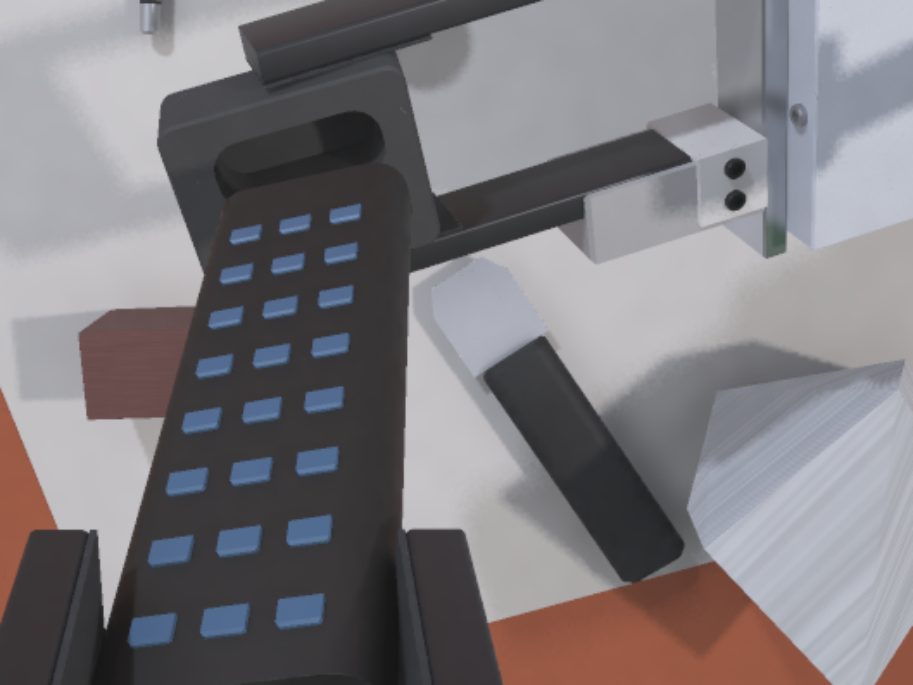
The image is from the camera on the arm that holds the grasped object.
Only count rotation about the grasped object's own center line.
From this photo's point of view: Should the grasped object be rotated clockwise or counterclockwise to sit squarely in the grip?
Clockwise
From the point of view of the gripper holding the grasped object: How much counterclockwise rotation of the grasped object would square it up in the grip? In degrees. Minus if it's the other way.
-17
